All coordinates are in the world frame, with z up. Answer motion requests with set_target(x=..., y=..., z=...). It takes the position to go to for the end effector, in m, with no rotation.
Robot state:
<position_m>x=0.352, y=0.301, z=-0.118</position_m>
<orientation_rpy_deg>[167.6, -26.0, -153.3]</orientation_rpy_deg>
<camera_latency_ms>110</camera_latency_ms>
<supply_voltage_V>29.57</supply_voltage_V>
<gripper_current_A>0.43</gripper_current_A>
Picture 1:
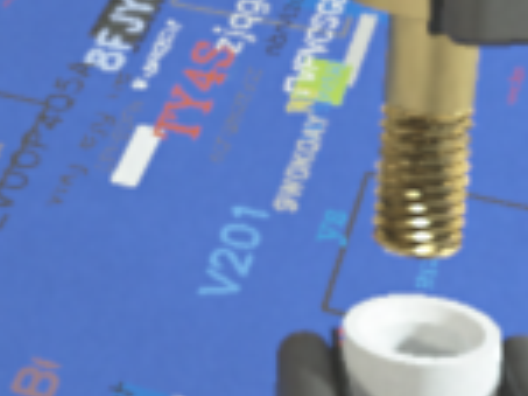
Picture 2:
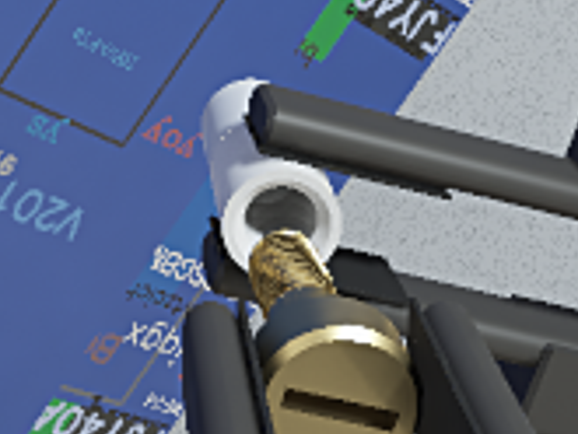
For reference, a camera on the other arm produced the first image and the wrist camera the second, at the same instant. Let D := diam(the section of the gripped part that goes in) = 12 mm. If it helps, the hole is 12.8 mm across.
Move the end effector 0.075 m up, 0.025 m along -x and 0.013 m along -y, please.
set_target(x=0.327, y=0.288, z=-0.043)

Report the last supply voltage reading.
29.57 V
